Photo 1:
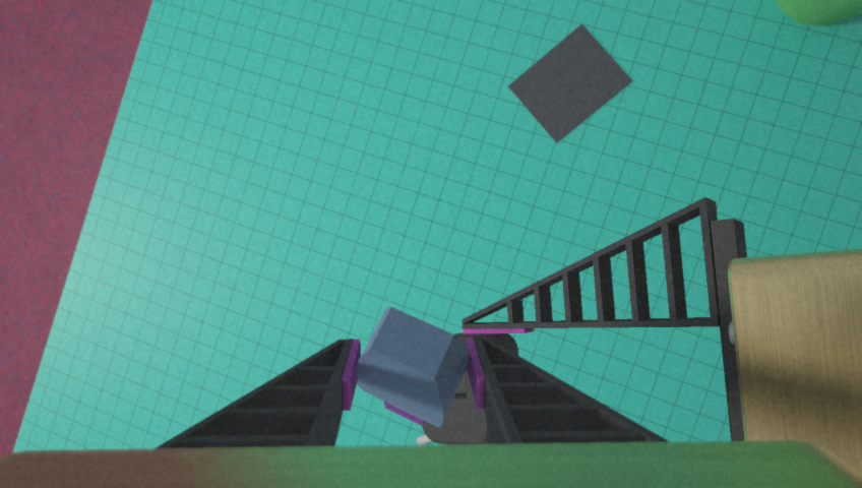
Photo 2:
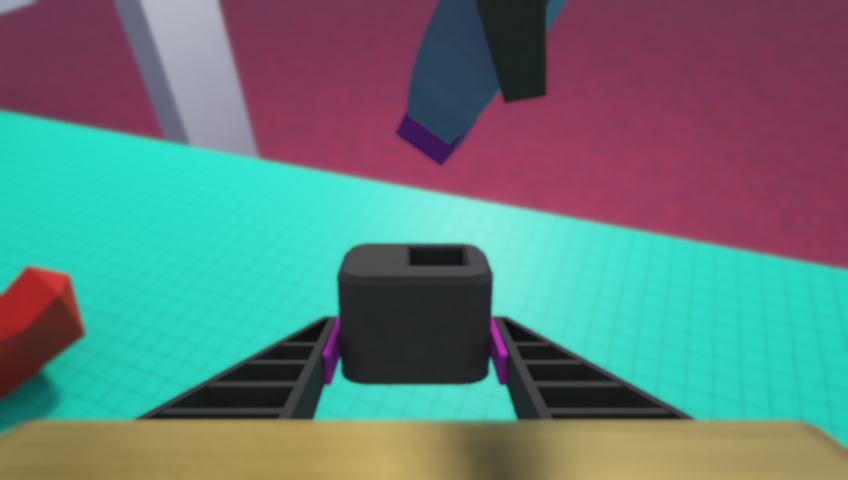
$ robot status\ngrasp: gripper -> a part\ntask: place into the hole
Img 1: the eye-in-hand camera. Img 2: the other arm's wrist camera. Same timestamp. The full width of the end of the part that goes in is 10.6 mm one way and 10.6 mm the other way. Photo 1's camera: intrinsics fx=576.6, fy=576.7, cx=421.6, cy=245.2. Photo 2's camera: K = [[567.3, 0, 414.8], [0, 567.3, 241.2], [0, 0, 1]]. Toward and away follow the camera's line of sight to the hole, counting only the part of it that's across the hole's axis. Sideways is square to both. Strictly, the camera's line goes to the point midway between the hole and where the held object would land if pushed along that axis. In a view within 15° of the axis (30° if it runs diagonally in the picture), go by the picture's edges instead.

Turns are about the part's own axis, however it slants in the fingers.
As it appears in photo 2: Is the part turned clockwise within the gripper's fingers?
Yes
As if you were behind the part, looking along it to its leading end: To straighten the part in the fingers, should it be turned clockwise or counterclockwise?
Counterclockwise
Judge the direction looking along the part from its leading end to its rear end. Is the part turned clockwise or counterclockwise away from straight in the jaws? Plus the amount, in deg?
Counterclockwise, 26 deg
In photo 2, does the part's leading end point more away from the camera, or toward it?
Away
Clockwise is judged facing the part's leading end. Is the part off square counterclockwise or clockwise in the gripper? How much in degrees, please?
Counterclockwise, 26 deg
